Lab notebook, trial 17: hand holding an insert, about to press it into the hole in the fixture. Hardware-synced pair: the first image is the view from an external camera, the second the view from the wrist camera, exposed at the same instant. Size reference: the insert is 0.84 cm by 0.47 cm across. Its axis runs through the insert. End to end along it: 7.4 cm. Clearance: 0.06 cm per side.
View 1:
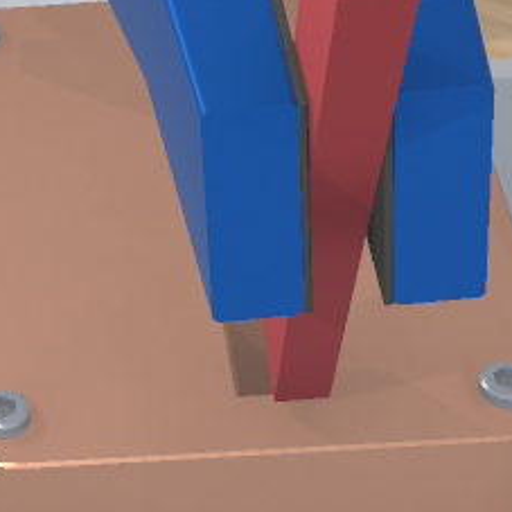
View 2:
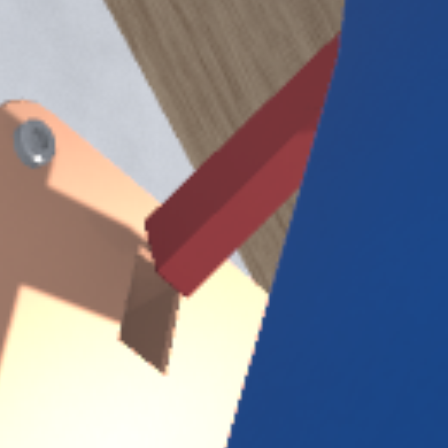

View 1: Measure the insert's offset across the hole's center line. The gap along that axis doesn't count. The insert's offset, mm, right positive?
2.4 mm

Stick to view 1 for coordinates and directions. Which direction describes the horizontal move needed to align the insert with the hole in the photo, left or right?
Left

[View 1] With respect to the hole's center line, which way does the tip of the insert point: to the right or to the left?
left

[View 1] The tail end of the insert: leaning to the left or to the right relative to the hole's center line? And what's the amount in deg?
right, 2°

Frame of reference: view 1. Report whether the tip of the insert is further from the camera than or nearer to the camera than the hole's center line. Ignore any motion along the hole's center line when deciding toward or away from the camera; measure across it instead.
nearer

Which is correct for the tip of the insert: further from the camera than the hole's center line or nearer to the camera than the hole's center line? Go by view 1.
nearer

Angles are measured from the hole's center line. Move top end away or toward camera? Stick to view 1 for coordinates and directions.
away
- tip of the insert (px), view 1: (294, 353)
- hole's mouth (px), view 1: (266, 350)
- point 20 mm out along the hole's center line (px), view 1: (271, 178)
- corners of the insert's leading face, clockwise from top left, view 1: (260, 309), (314, 304), (329, 398), (274, 403)
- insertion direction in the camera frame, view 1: [0.08, 0.81, 0.59]
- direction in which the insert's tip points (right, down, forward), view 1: [0.11, 0.47, 0.88]
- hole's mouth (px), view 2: (152, 308)
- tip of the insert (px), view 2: (163, 260)
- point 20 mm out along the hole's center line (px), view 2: (304, 219)
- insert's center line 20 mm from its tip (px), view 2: (309, 117)
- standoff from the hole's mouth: 2.5 mm
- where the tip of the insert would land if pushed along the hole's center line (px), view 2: (145, 271)
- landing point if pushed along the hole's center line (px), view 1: (293, 374)

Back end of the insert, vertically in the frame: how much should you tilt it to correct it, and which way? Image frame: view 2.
14°, down

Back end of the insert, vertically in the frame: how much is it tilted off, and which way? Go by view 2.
14°, up

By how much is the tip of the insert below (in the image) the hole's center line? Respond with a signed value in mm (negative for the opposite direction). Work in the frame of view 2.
-3.4
